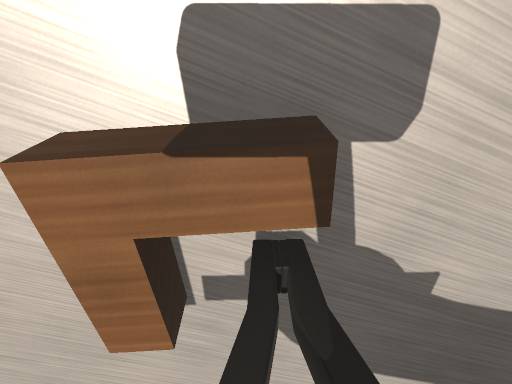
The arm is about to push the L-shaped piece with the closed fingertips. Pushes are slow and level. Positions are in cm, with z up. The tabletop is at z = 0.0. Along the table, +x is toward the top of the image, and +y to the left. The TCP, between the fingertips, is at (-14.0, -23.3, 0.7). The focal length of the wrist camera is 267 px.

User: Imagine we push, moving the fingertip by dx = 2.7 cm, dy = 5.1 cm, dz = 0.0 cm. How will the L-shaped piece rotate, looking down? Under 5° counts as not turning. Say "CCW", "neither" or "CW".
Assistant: neither

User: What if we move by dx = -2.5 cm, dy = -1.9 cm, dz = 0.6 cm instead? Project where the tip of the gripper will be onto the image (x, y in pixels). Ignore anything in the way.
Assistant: (322, 306)
